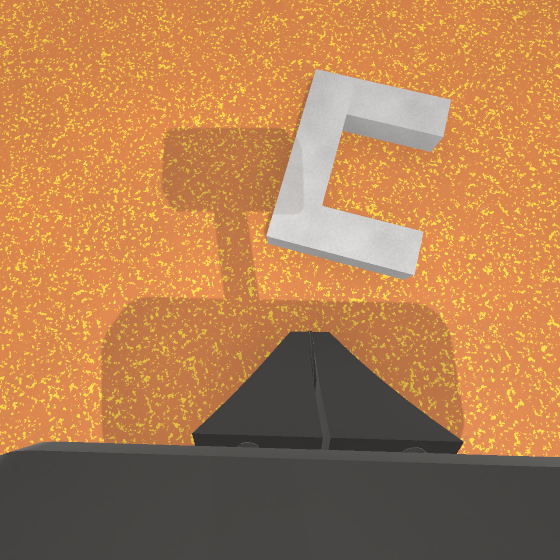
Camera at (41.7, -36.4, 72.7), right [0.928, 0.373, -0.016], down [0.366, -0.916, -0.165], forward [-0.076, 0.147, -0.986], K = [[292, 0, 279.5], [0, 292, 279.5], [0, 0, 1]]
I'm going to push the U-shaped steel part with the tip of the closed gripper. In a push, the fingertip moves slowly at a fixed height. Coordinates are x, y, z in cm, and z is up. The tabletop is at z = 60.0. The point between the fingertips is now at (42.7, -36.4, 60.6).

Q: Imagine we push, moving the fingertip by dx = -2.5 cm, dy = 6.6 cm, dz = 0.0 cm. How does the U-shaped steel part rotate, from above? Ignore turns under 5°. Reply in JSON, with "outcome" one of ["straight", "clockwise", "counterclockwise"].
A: {"outcome": "clockwise"}
